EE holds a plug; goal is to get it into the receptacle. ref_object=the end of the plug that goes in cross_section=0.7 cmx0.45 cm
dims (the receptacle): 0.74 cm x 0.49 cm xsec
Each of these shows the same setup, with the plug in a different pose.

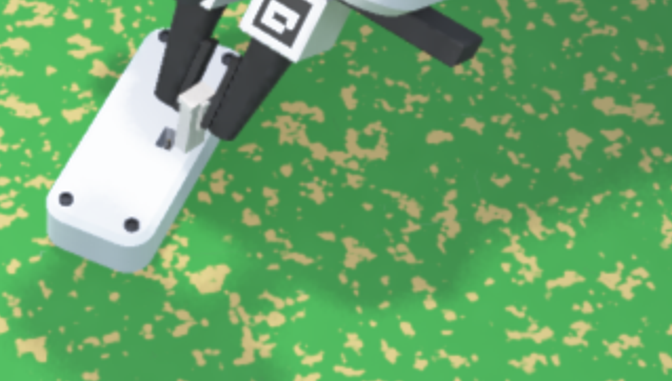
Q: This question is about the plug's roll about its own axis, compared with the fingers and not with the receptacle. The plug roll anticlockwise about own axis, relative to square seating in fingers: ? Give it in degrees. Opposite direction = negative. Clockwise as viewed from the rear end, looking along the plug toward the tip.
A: -12
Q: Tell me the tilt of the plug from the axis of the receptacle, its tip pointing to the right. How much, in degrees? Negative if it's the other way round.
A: -3
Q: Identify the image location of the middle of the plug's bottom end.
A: (188,143)

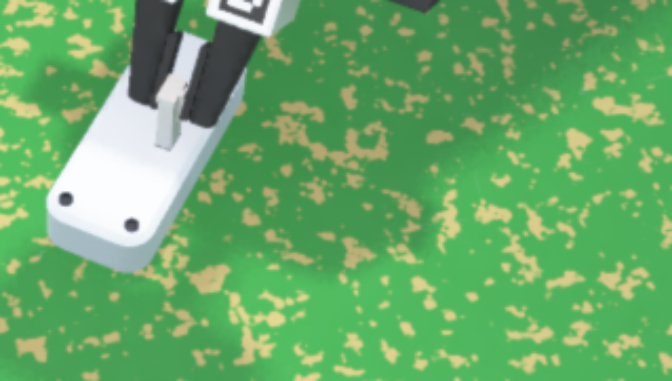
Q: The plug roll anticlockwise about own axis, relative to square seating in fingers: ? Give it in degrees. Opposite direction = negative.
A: 0
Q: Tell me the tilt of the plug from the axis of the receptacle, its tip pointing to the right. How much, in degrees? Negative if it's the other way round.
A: 0
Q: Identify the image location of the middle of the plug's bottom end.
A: (167,138)

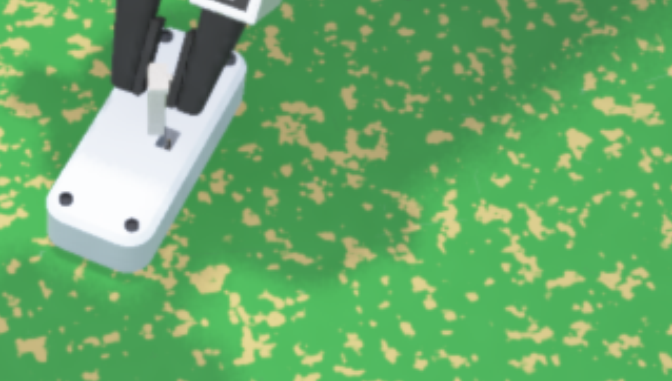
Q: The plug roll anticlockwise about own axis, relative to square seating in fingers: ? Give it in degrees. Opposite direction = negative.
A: 26
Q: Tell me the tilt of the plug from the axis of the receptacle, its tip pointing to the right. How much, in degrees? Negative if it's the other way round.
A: 1
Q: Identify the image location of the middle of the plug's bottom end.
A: (155,125)
